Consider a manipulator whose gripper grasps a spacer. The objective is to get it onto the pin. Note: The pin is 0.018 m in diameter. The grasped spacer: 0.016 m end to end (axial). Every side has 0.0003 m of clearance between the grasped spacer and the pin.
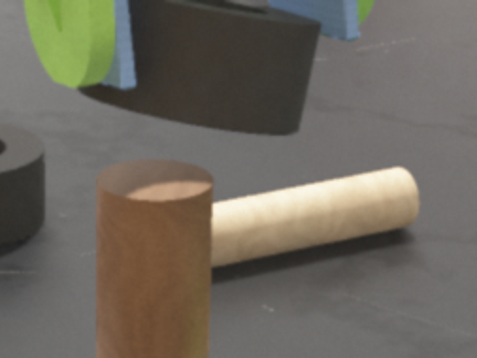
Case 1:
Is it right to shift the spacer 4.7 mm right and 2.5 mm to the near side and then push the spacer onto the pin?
Not yet. That move goes the wrong way. Swing the spacer's back end 10.0° left and 11.6° to the near side, pivoting on its leading end. Shift the spacer 4.7 mm left and 2.5 mm to the near side. Then slide it straight on.
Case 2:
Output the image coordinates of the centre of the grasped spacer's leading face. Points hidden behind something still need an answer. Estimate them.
(187, 109)
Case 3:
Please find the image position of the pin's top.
(155, 179)
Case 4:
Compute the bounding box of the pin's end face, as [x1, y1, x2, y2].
[96, 159, 213, 200]
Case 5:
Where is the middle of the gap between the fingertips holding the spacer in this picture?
(206, 54)
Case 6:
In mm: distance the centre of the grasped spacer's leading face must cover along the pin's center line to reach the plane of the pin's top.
10.4 mm
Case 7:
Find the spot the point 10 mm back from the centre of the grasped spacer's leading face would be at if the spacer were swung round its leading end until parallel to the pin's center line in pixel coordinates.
(188, 45)
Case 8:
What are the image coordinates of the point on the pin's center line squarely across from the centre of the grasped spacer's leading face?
(155, 114)
